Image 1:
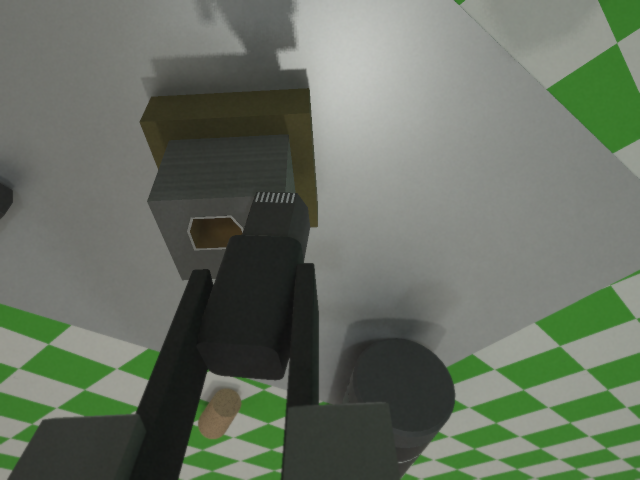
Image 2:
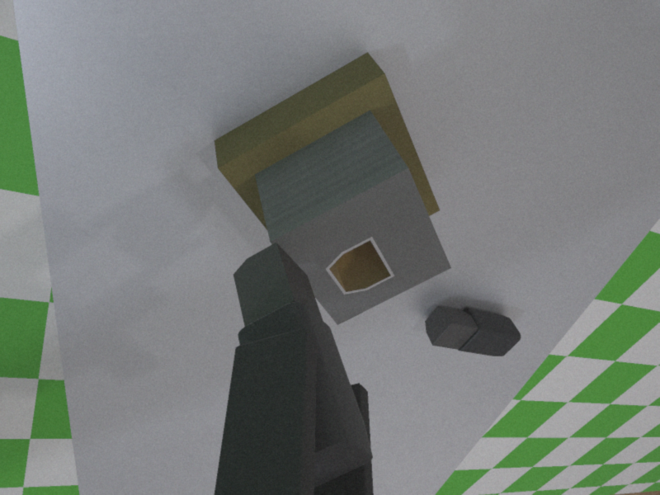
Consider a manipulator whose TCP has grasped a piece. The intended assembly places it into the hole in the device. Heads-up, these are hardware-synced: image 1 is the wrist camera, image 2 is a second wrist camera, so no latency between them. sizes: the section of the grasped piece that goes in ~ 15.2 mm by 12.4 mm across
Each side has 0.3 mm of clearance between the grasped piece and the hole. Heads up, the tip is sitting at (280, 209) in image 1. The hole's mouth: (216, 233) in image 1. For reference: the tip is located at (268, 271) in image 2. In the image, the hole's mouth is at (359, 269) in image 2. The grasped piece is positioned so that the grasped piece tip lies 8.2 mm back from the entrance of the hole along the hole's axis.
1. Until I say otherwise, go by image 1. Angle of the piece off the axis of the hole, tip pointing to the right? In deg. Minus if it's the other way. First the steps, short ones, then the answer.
Tip at (280, 209)
30 mm back along its center line: (256, 303)
If it were straight, that would be at (273, 303)
The difference has a component of 17.3 px to the left
At about 4.56 px/mm, that's 17.3 / 4.56 = 3.8 mm
Its rear end leans asin(3.8 / 30) = 7° that way, so its tip points to the right
Answer: 7
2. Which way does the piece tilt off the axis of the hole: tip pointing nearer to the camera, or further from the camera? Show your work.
Tip at (280, 209)
30 mm back along its center line: (256, 303)
If it were straight, that would be at (273, 303)
The difference has a component of 3.2 px further from the camera
At about 2.64 px/mm, that's 3.2 / 2.64 = 1.2 mm
Its rear end leans asin(1.2 / 30) = 2° that way, so its tip points nearer to the camera
Answer: nearer
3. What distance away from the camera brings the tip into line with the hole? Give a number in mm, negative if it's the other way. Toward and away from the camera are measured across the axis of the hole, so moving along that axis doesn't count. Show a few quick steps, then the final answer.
Image 1: tip at (280, 209), hole at (216, 233)
Image 2: tip at (268, 271), hole at (359, 269)
Let g be the gap along the axis, d the offset away from image 1's camera, and s the offset to the right in image 1
s ≈ 16.7 mm
In image 1 it looks -9.4 mm out along the axis: 0.74 g + 0.67 d - 0.05 s = -9.4
In image 2 it looks -19.1 mm across the axis (right is positive): 0.99 d + 0.13 s = -19.1
Solving: g = 7.9 mm, d = -21.5 mm
Answer: 21.5
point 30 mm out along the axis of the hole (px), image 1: (200, 316)
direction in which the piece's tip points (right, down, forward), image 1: [0.12, -0.74, 0.67]
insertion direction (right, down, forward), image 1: [-0.02, -0.73, 0.68]
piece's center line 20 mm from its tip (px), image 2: (290, 346)
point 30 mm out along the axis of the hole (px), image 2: (397, 362)
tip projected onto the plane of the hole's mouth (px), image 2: (264, 248)
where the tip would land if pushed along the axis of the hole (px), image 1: (281, 189)
